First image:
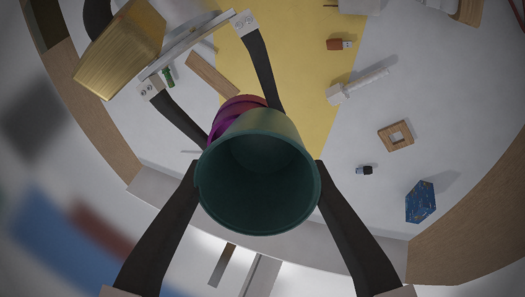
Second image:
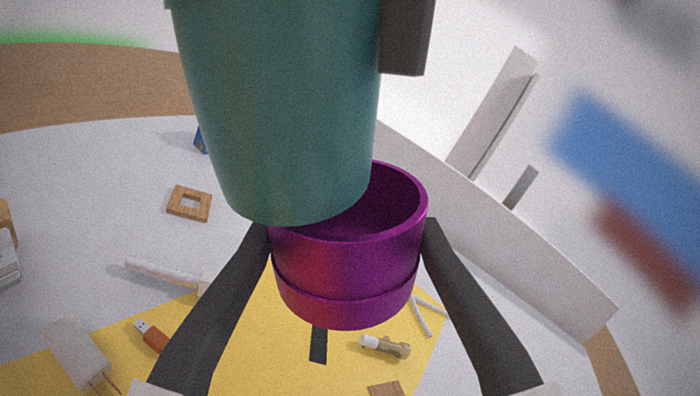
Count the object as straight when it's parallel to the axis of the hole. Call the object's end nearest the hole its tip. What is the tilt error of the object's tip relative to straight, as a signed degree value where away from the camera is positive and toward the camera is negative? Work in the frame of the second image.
+9.2°
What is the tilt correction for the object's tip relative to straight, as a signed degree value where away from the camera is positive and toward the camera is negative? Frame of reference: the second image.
-9.2°
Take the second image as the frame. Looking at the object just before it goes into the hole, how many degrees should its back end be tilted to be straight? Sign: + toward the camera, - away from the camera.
-9.2°
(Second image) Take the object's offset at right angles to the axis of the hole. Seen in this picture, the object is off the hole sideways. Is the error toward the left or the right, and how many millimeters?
Toward the left, 19 mm
